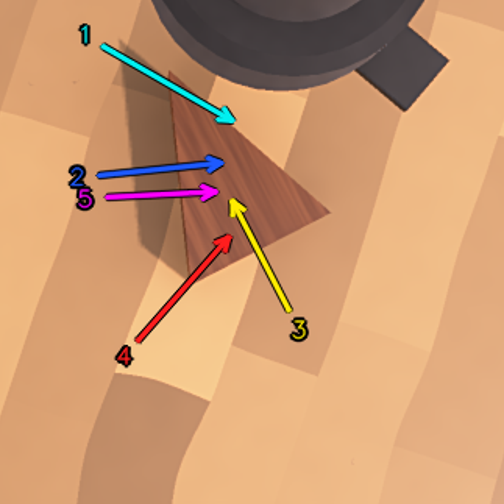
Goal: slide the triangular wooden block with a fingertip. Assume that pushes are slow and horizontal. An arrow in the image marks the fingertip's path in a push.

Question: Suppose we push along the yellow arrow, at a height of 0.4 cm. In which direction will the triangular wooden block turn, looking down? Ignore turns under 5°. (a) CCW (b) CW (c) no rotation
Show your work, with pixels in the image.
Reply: The push goes from (289, 310) to (232, 201).
In the image, it goes mostly up.
The center of mass is at (227, 190).
The push's line passes through the center of mass.
Pushing up, through the center of mass, slides it with almost no turn.
Answer: c
